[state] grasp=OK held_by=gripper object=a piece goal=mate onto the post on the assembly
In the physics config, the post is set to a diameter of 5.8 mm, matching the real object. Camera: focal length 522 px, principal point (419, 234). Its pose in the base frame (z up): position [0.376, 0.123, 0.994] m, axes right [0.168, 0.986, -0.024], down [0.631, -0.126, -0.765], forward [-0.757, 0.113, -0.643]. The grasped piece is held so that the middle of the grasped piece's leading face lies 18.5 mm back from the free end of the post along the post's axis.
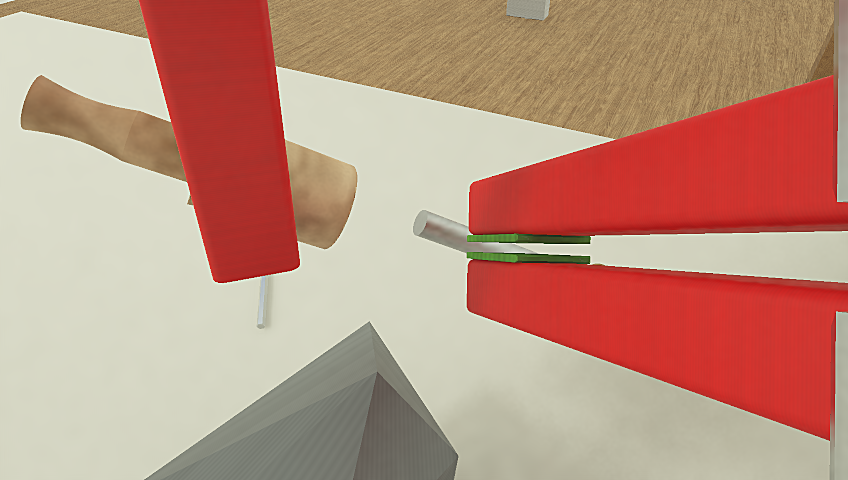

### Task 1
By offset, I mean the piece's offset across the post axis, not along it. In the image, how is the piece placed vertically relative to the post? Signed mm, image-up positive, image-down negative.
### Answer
-2.7 mm

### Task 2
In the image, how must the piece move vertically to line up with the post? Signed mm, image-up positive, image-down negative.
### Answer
+2.7 mm

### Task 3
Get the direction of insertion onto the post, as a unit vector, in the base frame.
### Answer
[0.00, 0.85, -0.53]

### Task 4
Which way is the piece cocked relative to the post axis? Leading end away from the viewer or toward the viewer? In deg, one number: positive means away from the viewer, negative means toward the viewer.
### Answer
-1

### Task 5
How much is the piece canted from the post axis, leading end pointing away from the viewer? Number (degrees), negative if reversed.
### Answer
-1

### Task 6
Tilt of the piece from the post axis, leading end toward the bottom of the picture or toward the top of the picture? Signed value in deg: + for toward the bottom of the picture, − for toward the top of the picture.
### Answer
-1

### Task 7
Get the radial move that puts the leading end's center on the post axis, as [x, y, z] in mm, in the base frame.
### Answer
[-3.2, 0.6, 1.0]

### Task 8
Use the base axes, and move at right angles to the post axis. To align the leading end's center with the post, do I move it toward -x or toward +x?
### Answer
-x

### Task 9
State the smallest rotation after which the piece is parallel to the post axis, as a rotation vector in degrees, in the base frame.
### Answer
[-1, 0, 1]

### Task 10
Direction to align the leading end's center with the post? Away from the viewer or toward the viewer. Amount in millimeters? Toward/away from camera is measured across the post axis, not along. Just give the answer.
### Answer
Away, 2.0 mm

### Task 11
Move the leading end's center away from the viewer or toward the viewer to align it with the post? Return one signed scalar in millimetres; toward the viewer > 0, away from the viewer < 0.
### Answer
-2.0
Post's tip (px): (420, 222)
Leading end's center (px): (339, 207)
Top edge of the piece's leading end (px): (353, 166)
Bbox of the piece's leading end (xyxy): [321, 166, 358, 249]
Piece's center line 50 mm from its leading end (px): (39, 104)
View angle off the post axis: 64°
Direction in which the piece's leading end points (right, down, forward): [0.86, 0.30, 0.42]
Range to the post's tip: 11.1 cm
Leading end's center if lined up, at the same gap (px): (340, 193)
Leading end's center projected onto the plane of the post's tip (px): (419, 236)
